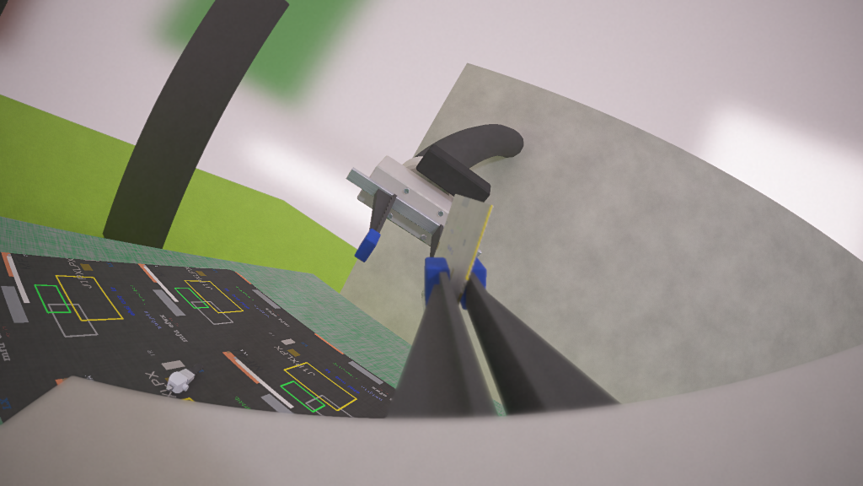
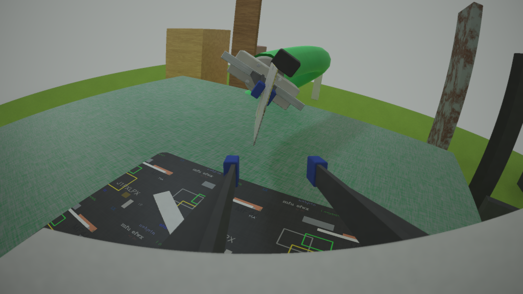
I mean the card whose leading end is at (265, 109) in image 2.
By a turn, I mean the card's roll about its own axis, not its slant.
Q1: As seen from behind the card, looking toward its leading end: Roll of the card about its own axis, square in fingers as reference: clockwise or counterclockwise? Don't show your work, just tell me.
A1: clockwise
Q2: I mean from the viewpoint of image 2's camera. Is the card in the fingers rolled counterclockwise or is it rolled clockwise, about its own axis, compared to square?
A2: counterclockwise
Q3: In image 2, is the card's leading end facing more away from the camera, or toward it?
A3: toward
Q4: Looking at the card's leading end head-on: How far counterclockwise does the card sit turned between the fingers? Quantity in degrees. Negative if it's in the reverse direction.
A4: 18
